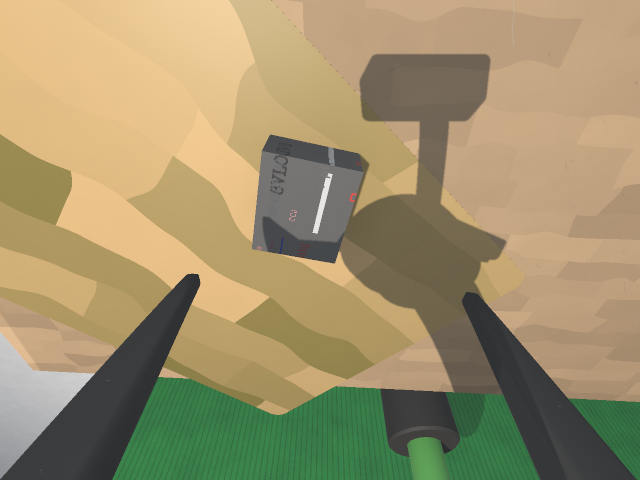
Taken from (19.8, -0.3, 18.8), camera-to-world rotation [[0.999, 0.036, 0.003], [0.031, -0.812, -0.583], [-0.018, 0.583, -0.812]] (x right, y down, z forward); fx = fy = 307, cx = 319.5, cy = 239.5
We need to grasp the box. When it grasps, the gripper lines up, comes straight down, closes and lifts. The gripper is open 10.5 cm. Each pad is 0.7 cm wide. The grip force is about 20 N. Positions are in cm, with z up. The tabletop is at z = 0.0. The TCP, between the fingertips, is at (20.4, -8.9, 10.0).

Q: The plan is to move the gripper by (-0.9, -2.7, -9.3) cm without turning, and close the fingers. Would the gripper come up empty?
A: No

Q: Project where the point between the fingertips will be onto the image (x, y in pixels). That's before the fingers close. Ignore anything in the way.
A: (316, 220)

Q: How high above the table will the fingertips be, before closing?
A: 0.7 cm
